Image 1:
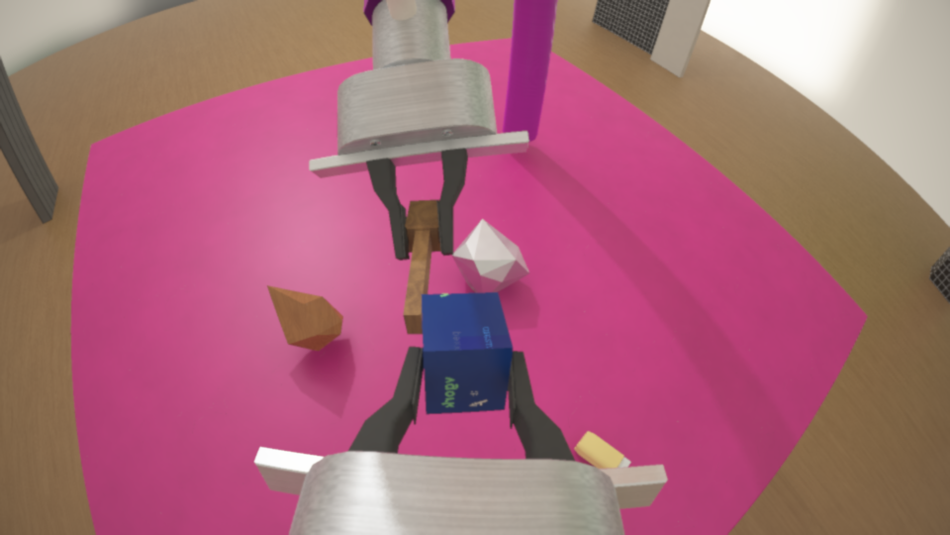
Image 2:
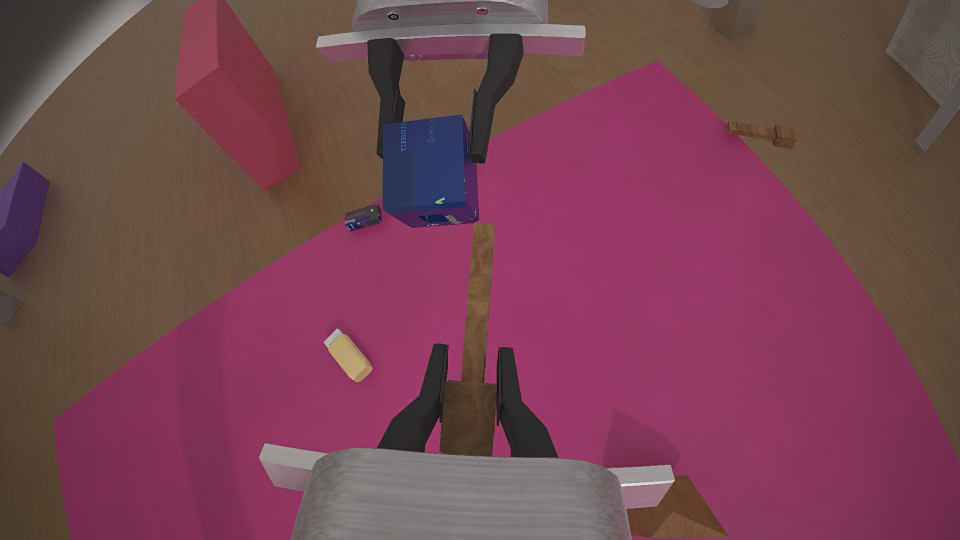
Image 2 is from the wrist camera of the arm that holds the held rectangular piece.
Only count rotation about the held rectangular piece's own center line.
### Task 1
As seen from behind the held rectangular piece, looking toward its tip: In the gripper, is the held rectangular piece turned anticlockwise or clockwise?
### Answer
Anticlockwise

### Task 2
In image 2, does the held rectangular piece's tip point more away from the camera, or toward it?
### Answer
Away

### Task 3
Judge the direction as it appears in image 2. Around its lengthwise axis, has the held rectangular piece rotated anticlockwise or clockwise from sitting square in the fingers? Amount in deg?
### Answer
4.2° anticlockwise
